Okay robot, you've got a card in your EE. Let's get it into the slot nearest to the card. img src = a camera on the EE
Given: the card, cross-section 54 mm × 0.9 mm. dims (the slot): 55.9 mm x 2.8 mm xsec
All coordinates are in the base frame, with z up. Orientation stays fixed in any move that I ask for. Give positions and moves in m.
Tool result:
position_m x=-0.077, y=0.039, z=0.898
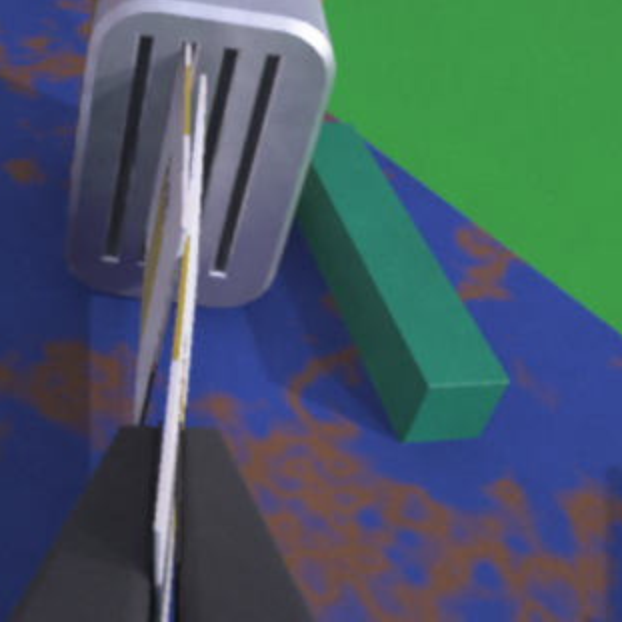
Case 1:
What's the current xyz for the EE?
x=-0.077, y=0.039, z=0.898
